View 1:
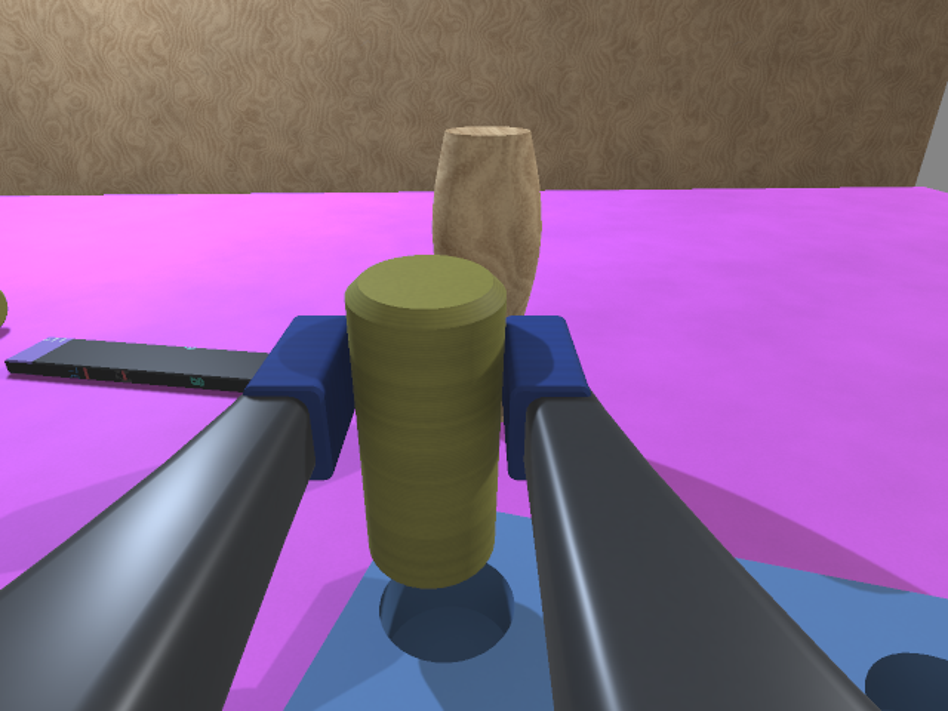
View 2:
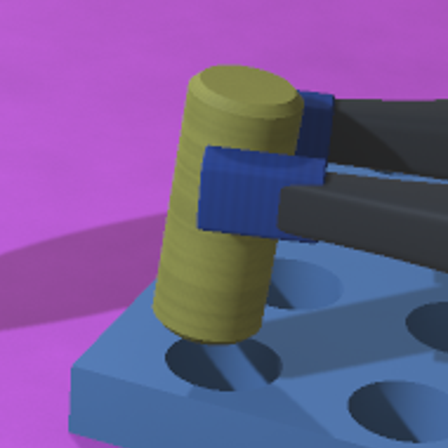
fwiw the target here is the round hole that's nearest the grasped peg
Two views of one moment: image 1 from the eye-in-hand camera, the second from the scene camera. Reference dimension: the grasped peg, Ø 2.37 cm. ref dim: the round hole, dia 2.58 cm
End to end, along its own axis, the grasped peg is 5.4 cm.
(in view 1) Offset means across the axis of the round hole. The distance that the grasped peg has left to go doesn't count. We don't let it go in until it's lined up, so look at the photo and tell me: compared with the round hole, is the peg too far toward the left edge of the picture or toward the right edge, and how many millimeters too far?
Toward the left edge, 2 mm

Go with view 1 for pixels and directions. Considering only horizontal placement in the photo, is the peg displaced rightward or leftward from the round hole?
It's displaced leftward.

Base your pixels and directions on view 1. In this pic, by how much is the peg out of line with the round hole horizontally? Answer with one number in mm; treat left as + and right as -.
+2 mm

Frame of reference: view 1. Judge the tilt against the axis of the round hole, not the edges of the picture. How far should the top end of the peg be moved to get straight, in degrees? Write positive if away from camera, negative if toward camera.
+4°

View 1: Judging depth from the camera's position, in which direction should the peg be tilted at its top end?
Away from the camera's position

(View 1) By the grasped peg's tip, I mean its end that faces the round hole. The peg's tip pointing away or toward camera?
away

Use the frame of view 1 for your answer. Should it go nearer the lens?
Yes

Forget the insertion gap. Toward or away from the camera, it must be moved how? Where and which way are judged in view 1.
Toward the camera
